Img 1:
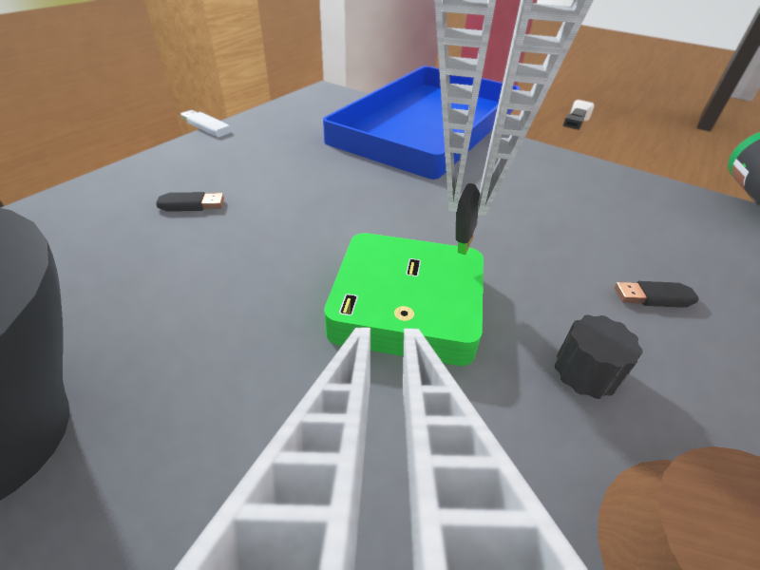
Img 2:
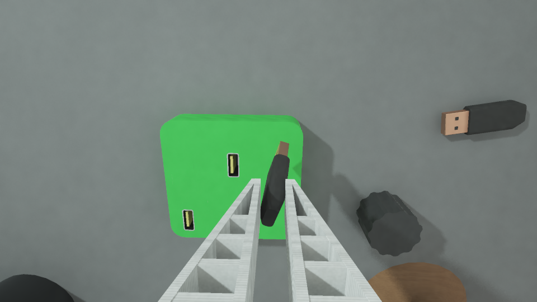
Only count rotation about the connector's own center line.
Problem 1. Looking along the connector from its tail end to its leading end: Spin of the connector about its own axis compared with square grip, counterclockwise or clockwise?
clockwise

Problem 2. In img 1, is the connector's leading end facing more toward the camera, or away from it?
away
